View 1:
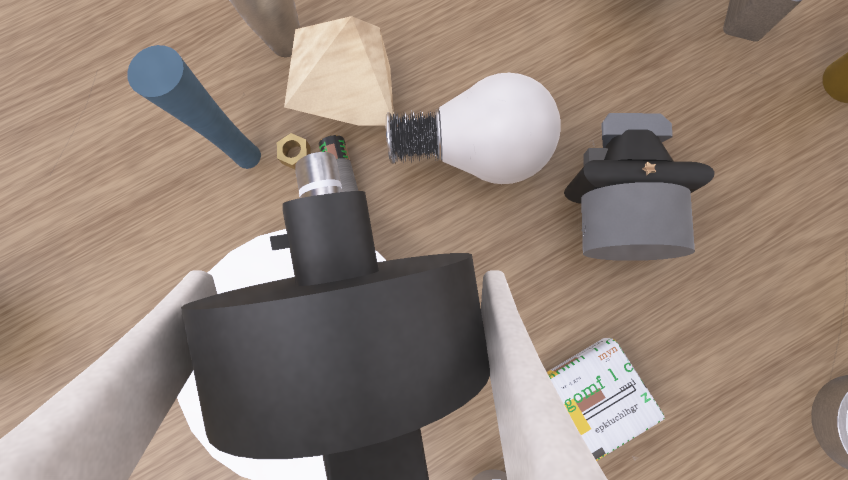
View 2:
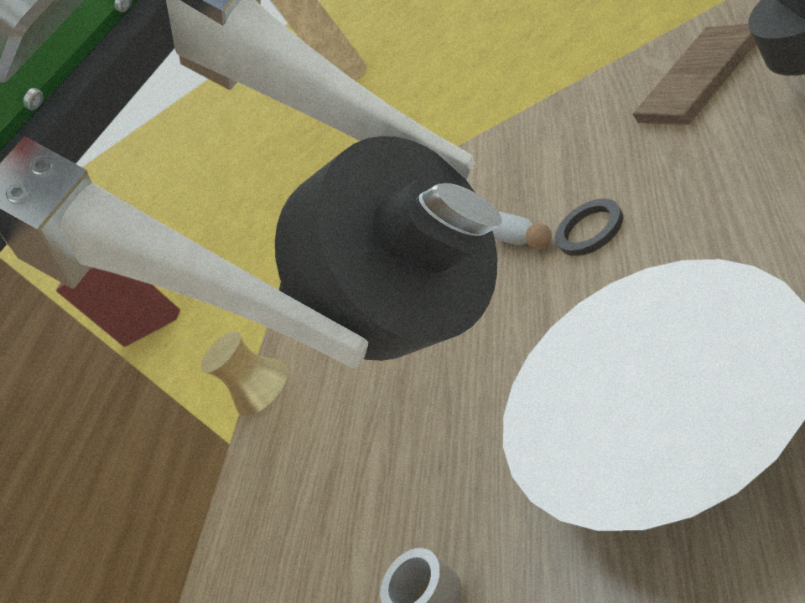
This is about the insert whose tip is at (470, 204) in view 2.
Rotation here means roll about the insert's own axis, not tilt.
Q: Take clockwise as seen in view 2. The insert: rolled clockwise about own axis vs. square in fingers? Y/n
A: no
